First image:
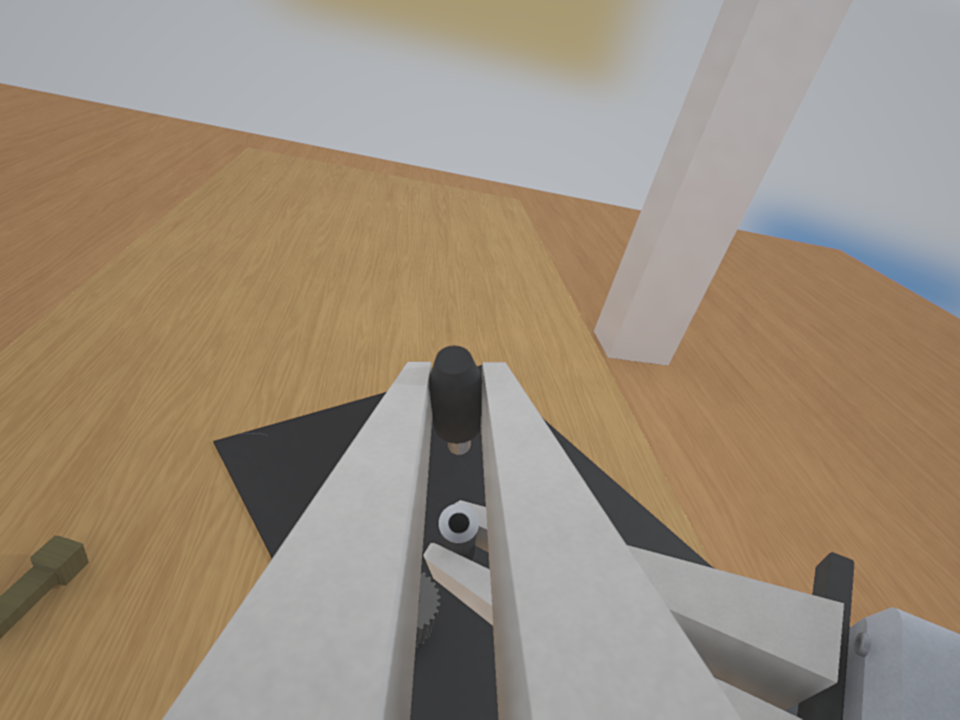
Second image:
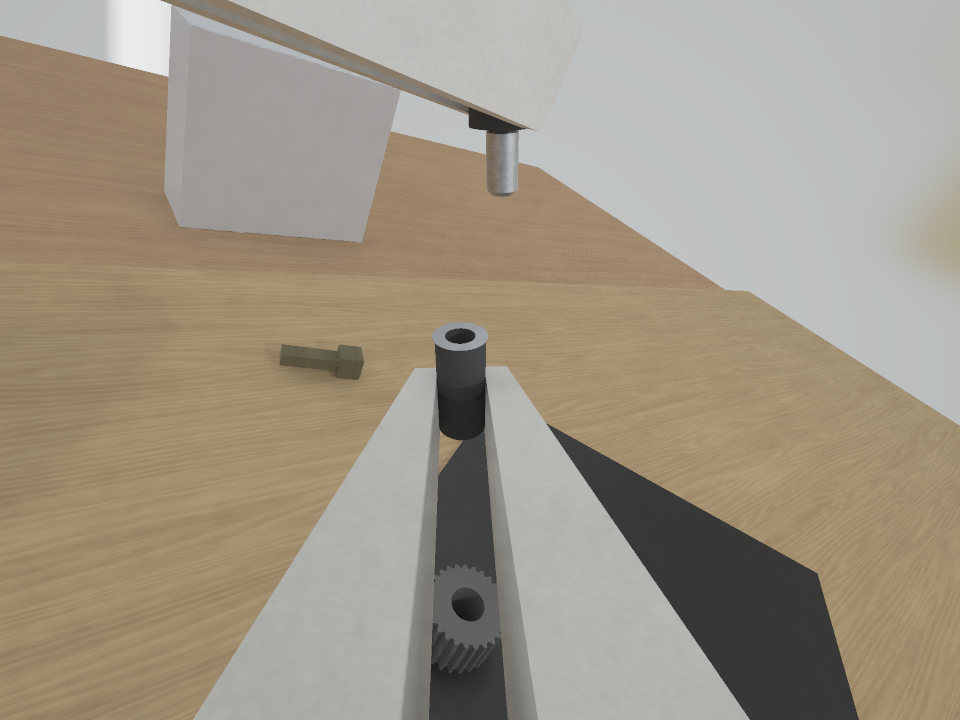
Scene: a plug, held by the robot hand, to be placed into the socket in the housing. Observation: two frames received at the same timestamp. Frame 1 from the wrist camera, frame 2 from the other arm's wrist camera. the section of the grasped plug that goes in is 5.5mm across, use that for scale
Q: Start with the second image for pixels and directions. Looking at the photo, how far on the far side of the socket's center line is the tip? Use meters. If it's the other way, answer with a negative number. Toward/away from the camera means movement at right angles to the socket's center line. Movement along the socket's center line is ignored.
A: +0.0051

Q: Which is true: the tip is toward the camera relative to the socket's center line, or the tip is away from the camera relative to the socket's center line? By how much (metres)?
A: Away, 0.0051 m

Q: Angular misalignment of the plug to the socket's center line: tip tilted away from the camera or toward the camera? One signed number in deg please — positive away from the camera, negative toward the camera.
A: -2

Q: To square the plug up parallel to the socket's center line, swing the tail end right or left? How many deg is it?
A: Right, 1 degree

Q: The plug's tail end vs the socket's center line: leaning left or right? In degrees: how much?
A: Left, 1 degree

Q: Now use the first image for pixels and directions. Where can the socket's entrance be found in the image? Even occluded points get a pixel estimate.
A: (458, 522)

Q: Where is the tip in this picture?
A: (459, 446)

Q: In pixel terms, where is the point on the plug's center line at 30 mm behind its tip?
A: (454, 372)

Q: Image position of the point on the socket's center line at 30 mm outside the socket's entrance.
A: (459, 473)

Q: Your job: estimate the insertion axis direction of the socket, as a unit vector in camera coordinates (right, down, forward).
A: [-0.04, 0.63, 0.78]

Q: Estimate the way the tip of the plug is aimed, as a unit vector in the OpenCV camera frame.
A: [0.00, 0.63, 0.78]

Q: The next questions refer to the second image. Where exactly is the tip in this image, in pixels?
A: (502, 194)

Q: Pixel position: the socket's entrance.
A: (460, 336)

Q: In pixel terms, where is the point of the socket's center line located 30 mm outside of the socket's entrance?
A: (456, 178)

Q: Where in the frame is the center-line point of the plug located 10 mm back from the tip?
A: (502, 132)

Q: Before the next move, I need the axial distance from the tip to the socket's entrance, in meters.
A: 0.0261 m

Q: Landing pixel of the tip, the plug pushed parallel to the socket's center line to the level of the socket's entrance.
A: (498, 323)

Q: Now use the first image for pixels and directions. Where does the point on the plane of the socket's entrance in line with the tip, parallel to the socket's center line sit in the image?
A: (458, 491)

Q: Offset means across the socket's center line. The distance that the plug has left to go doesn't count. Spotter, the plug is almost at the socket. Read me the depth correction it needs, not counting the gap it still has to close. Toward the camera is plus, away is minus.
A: +9.2 mm

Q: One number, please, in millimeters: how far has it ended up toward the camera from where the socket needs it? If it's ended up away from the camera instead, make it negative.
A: -9.2 mm
